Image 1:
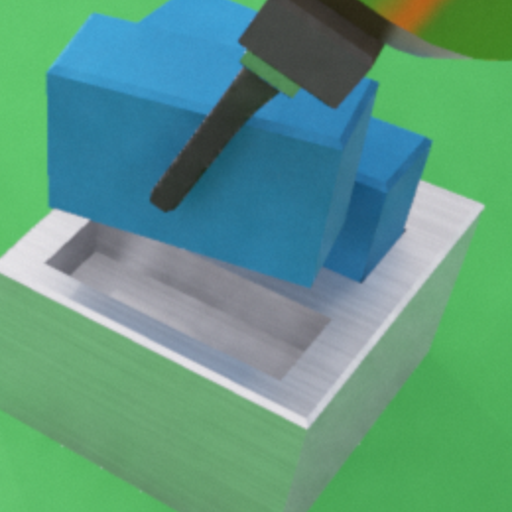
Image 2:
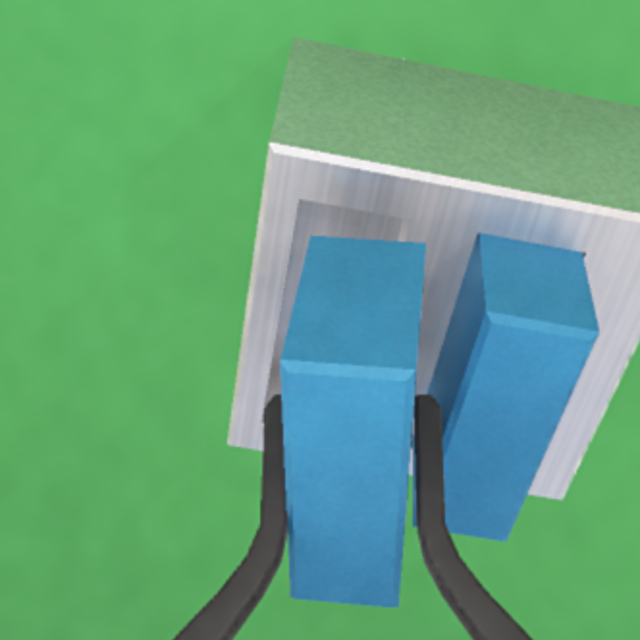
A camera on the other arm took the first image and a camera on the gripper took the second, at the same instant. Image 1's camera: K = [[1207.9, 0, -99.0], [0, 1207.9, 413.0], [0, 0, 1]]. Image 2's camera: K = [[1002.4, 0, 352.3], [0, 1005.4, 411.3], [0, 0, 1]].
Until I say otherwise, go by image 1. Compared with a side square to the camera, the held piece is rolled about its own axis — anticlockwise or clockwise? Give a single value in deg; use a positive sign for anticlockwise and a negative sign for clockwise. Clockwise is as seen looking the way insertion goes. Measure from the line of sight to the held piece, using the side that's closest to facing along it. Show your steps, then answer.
Across its leading end, its midline runs from (74, 183) to (320, 257)
Square to the camera, that would run from (62, 209) to (327, 229)
So it's rolled about 18° clockwise
Answer: -18
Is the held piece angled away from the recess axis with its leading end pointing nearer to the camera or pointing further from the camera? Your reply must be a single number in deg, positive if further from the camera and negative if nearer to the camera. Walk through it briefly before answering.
If it were straight, the held piece would be seen about 49° from end-on
It's seen about 47° from end-on
Its tail end leans 49 - 47 = 2° nearer to the camera, so its leading end points further from the camera
Answer: 2
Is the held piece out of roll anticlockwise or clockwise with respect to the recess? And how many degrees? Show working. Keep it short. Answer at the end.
Across its leading end, its midline runs from (74, 183) to (320, 257)
Matched to the recess, that would run from (84, 171) to (310, 271)
So it's rolled about 10° anticlockwise
Answer: 10° anticlockwise
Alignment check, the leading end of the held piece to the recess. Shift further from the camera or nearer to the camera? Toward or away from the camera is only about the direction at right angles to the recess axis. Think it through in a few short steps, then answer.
Image 1: leading end at (192, 219), recess at (183, 290)
Image 2: leading end at (365, 361), recess at (329, 330)
Let g be the gap along the axis, d the offset away from image 1's camera, and s the offset to the right in image 1
s ≈ -0.2 mm
In image 1 it looks 11.1 mm out along the axis: 0.72 g + 0.69 d = 11.1
In image 2 it looks 5.6 mm across the axis (right is positive): 0.93 d + 0.36 s = 5.6
Solving: g = 9.6 mm, d = 6.1 mm
Answer: nearer
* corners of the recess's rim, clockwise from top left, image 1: (43, 263), (98, 211), (332, 319), (280, 381)
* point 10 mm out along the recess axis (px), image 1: (190, 243)
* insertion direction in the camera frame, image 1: [0.07, 0.64, 0.76]
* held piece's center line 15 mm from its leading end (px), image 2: (354, 432)
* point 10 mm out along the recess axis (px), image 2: (325, 372)
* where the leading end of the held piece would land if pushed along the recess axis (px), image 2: (367, 321)
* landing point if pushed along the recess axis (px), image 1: (185, 264)
